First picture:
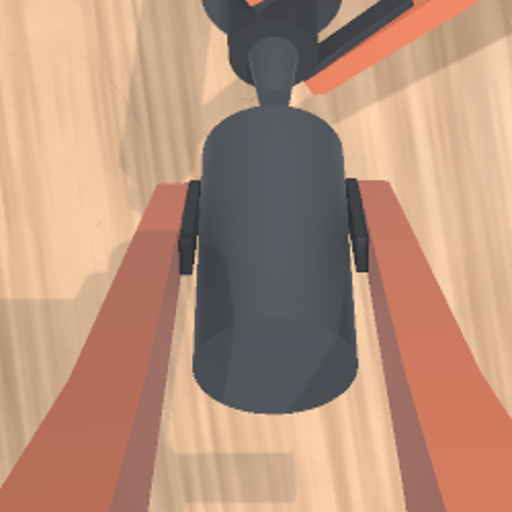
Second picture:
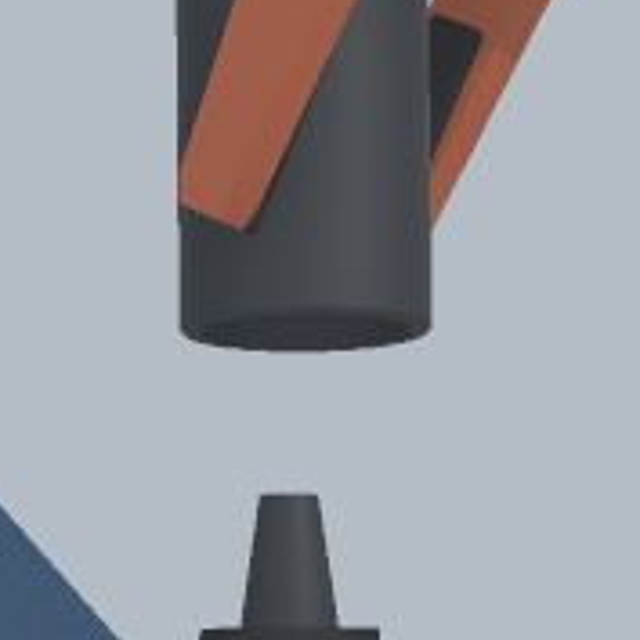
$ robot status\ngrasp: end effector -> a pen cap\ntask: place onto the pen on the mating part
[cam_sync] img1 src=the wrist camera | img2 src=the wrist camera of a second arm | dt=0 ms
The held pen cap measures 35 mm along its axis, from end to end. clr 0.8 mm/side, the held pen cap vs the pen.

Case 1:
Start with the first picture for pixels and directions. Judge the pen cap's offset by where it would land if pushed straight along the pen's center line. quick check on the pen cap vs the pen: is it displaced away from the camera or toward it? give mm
toward the camera, 1.4 mm

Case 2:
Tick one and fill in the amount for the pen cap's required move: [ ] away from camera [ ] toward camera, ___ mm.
Away from camera, 1.4 mm
